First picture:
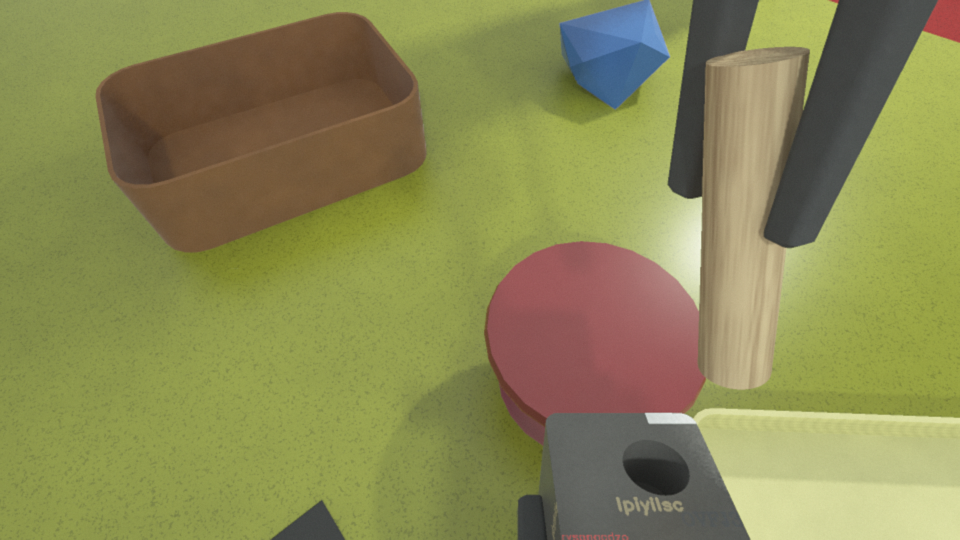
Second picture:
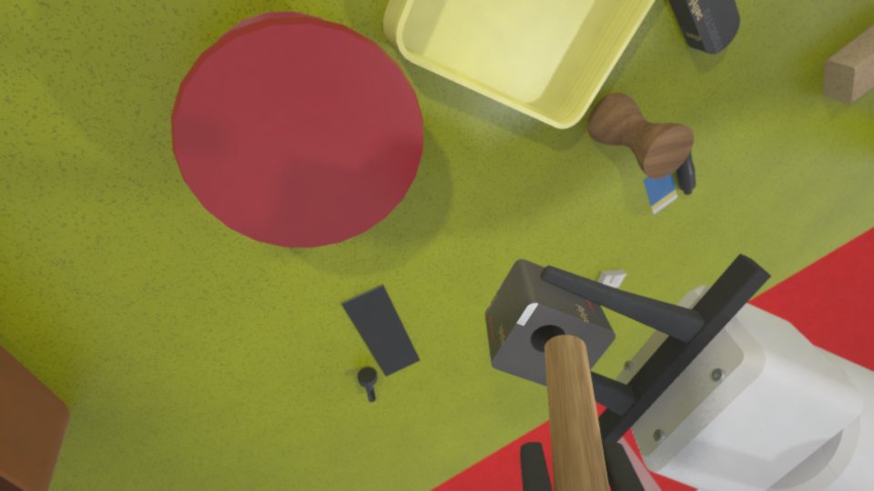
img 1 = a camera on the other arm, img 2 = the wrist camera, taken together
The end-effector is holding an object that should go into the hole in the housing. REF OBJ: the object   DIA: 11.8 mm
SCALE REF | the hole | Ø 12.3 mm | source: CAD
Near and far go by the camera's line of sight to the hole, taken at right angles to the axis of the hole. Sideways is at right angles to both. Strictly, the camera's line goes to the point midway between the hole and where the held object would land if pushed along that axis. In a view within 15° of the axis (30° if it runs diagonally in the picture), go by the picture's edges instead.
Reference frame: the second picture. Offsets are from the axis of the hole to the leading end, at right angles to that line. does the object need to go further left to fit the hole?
yes

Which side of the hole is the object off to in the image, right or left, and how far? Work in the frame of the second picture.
Right, 4.1 mm

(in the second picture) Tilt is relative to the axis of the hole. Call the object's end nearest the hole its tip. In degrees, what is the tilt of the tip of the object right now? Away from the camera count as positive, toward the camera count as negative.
-6°

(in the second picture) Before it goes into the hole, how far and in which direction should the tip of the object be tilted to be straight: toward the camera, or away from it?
6° away from the camera

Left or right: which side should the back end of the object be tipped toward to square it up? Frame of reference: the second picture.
Right

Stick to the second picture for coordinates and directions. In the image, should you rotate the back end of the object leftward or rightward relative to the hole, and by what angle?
Rightward, 10°

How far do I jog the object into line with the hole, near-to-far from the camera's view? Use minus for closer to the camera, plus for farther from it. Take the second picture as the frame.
+12.6 mm

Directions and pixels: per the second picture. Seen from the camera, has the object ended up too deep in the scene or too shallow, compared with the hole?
Too shallow

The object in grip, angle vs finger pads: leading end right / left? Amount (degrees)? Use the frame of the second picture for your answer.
7° right

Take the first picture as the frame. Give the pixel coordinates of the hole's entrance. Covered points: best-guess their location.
[655, 466]

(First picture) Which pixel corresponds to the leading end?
[733, 366]

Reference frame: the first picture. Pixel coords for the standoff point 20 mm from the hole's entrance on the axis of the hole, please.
[677, 390]

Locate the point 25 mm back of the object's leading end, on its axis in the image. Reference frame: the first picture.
[742, 242]

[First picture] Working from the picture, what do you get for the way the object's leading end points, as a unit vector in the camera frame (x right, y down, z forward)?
[0.18, 0.86, 0.47]

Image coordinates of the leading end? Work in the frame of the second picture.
[565, 348]

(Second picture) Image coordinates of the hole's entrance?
[548, 338]

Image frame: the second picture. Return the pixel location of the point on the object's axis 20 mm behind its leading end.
[572, 409]

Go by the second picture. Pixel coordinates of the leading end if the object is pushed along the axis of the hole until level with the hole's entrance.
[550, 307]

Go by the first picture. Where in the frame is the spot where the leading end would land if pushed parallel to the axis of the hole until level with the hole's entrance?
[706, 441]
